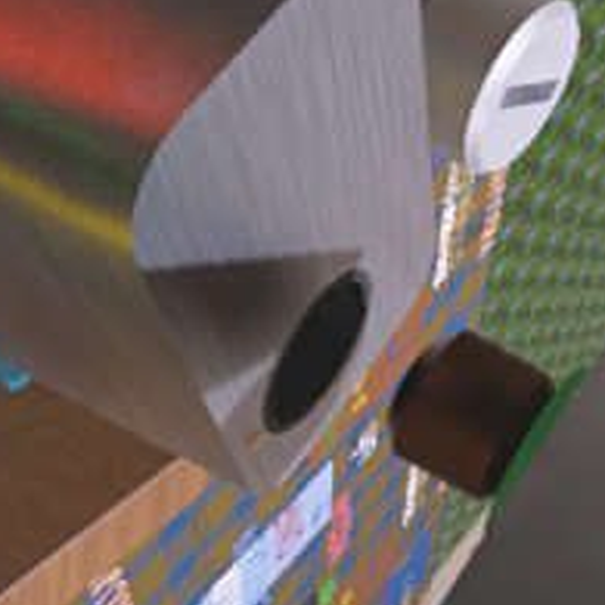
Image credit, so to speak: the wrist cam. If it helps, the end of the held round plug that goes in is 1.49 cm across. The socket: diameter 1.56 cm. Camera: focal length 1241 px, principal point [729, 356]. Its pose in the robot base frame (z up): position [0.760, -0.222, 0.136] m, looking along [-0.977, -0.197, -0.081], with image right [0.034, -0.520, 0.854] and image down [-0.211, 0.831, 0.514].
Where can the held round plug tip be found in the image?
[415, 381]
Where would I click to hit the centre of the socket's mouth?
[319, 351]
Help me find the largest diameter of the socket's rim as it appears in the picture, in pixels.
162 px
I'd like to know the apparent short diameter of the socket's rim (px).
54 px
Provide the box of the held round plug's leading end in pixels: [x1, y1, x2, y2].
[386, 336, 443, 425]
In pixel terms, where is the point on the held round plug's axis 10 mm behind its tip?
[500, 429]
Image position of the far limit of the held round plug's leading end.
[425, 386]
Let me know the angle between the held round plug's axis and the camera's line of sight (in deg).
77°
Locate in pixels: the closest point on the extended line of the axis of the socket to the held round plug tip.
[392, 389]
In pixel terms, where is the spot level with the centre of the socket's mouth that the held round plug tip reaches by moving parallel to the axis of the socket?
[345, 344]
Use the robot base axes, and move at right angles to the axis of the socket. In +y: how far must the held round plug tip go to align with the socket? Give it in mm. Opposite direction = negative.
2.1
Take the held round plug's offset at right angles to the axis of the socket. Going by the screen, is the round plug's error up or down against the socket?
The error is up on the screen.
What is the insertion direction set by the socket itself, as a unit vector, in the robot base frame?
[0.02, 0.07, -1.00]
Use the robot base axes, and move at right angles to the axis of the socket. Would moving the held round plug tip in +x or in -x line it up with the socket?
+x
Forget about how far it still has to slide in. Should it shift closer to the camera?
Yes
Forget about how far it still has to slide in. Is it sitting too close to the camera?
No
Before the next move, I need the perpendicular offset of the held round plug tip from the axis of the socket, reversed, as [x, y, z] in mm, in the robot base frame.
[5.6, 2.1, 0.3]
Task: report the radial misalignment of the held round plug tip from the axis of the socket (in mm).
6.0 mm
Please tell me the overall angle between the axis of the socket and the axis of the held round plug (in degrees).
2°
